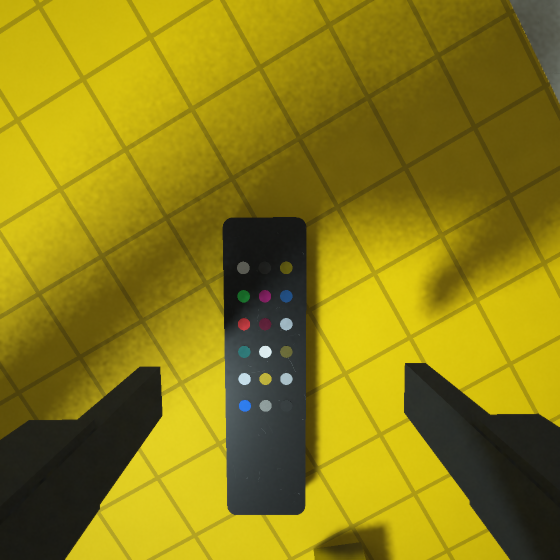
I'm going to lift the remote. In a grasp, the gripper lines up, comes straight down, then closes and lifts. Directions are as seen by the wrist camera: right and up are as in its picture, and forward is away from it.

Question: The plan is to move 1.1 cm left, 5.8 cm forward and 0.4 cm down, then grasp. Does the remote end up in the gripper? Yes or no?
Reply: Yes

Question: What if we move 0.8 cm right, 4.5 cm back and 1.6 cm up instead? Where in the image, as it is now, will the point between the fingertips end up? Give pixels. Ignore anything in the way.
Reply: (309, 383)

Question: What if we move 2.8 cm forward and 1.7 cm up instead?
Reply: (282, 339)

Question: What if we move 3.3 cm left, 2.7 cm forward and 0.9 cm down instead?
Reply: (218, 390)

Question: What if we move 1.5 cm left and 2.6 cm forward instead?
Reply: (252, 374)
